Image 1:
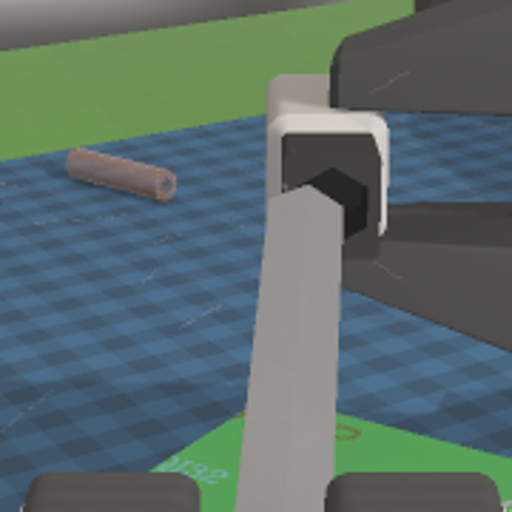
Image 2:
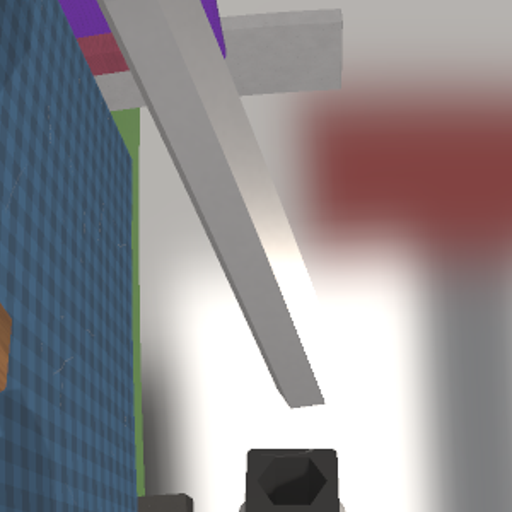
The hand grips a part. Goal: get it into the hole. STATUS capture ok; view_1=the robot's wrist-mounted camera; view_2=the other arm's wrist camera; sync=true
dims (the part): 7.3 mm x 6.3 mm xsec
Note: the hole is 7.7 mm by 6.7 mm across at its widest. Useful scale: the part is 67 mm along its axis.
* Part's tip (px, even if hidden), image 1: [304, 218]
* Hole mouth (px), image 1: [331, 207]
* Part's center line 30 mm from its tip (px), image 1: [287, 445]
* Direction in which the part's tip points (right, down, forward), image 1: [0.06, -0.60, 0.80]
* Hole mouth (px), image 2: [292, 480]
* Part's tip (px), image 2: [312, 386]
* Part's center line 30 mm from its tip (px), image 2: [203, 125]
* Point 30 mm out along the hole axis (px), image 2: [292, 260]
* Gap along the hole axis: 12 mm
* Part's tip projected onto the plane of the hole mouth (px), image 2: [310, 460]
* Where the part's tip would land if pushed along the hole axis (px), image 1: [301, 185]
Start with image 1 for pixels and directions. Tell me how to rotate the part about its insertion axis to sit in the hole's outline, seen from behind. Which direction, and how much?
Counterclockwise, 6 degrees
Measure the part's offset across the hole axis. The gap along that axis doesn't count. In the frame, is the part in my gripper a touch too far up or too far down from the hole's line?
up
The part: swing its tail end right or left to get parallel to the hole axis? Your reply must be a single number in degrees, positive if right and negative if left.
3
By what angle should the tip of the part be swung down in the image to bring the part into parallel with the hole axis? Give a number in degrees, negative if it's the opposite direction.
18
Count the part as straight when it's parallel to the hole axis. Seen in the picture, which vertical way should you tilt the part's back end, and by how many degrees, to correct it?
Up, 18°
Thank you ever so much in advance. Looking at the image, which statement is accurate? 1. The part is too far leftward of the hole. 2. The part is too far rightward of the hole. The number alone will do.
1
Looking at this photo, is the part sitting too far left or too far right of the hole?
It's sitting too far left.
